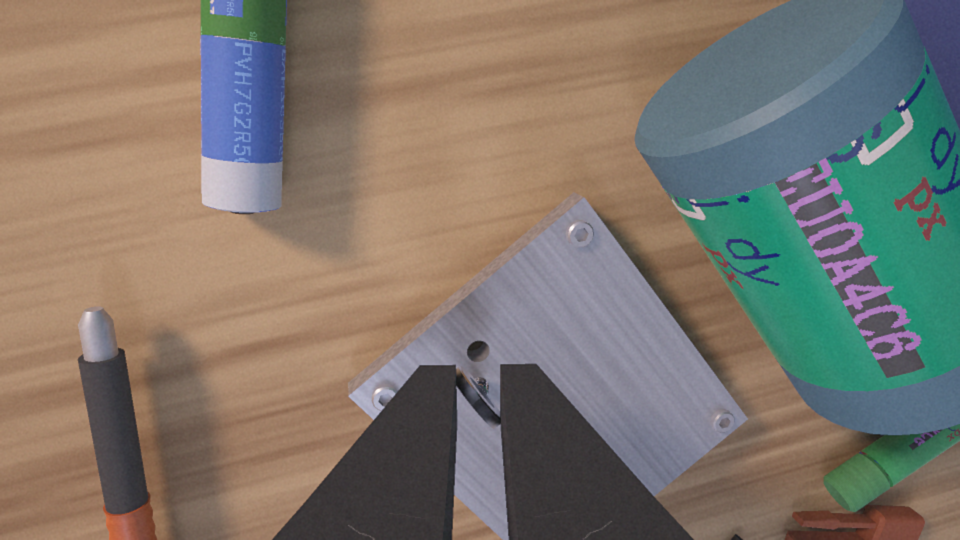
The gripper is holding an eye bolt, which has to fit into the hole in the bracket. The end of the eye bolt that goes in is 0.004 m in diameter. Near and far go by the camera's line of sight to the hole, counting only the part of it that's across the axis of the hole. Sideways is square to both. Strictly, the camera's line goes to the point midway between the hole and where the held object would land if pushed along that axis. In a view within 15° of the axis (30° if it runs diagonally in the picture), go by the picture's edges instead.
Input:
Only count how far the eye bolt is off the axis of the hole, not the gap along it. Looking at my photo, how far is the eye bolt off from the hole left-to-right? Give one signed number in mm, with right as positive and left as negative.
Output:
-3 mm
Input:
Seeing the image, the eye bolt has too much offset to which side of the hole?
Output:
The left
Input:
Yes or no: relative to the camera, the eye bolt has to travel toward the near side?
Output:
Yes
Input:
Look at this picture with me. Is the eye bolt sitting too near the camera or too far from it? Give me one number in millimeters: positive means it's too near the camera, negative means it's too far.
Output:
-7 mm
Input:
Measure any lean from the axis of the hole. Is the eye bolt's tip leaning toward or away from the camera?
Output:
It's leaning away from the camera.
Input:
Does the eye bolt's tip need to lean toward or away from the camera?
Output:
It needs to lean toward the camera.
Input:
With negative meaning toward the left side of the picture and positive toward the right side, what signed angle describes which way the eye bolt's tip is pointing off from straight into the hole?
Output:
+3°
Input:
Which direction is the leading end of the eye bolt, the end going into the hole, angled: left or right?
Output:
right
